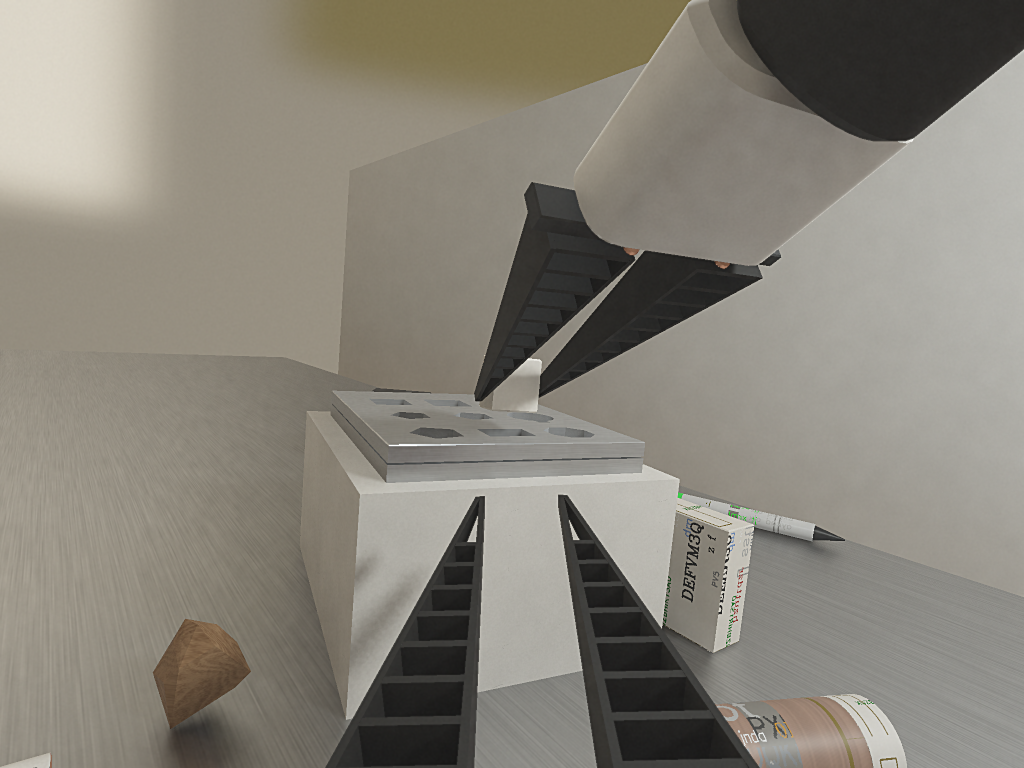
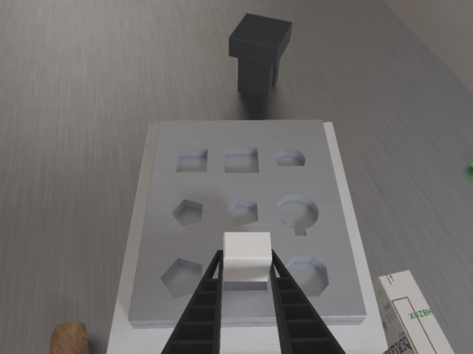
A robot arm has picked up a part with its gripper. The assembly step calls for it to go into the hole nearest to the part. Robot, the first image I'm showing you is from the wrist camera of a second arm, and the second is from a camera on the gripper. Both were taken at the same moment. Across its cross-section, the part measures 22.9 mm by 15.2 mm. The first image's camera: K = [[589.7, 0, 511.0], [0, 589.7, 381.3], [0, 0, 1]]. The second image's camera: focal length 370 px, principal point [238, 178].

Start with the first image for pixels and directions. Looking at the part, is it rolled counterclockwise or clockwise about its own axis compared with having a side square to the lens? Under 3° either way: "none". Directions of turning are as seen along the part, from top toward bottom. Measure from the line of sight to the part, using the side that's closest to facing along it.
Counterclockwise
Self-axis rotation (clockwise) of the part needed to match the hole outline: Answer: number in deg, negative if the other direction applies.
0
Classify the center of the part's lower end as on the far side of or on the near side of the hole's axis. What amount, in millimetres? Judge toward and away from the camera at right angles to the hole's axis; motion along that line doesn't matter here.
0.0 mm
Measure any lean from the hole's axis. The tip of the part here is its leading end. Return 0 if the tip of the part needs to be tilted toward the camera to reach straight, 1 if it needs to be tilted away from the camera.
1
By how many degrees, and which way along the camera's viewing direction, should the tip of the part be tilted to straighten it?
4° away from the camera
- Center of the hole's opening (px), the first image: [506, 432]
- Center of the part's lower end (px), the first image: [507, 410]
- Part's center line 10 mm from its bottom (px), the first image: [509, 389]
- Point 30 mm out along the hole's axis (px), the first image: [512, 369]
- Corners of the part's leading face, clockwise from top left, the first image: [481, 407], [521, 409], [534, 413], [492, 411]
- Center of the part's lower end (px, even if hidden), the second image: [244, 268]
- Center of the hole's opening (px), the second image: [245, 276]
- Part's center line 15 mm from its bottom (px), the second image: [246, 254]
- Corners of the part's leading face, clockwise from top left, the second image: [224, 257], [263, 257], [265, 280], [224, 280]
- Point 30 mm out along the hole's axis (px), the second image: [246, 252]
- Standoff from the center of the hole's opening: 10.6 mm
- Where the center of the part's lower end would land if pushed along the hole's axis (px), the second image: [244, 276]
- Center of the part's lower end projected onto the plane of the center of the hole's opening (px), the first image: [505, 432]
